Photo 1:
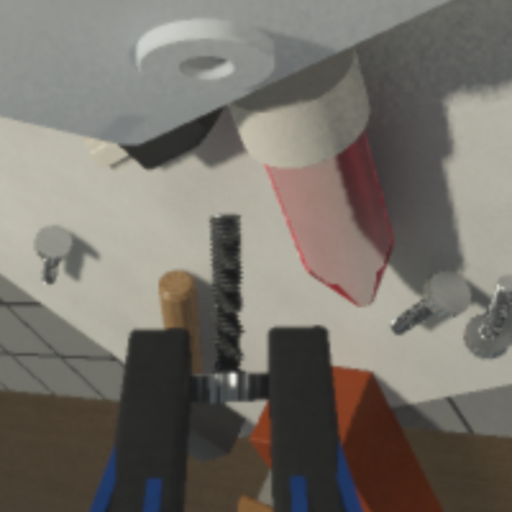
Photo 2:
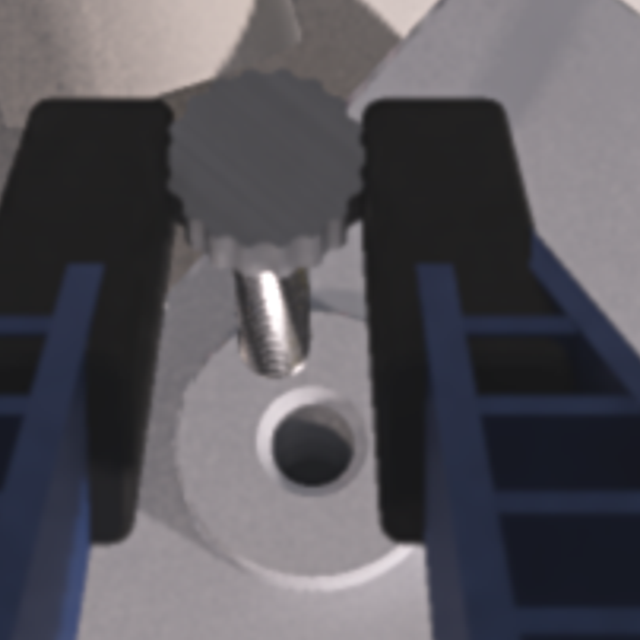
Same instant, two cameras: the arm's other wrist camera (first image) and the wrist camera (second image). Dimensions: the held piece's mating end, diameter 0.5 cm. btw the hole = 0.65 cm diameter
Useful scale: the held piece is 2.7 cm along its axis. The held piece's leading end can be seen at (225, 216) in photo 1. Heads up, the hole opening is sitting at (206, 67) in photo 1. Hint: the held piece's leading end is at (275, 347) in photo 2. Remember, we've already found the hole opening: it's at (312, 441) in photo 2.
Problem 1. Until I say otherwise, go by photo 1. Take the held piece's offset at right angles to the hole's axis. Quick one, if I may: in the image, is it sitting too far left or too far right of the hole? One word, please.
right
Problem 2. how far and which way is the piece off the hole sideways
2.6 mm right
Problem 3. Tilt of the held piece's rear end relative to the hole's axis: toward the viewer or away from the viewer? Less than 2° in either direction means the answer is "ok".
Away
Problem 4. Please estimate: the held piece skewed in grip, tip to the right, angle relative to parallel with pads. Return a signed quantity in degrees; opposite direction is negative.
-1
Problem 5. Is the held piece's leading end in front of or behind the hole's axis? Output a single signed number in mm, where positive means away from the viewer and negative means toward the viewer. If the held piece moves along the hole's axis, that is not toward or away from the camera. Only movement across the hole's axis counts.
-0.4
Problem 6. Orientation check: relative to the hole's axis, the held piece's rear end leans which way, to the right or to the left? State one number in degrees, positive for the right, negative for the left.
+1
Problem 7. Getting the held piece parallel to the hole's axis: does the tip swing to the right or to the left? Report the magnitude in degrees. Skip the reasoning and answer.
1° right
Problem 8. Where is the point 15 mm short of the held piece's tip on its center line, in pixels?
(227, 316)
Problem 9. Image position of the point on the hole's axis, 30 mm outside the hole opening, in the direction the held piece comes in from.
(208, 258)
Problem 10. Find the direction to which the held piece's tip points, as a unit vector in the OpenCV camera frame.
[-0.03, -1.00, 0.08]
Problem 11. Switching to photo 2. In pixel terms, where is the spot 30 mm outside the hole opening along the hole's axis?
(313, 312)
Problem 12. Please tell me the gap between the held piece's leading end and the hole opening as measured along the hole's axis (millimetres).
23.6
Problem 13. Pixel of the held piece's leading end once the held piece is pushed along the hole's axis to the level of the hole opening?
(278, 445)
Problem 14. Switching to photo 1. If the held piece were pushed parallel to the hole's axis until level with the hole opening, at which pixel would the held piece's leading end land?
(223, 66)
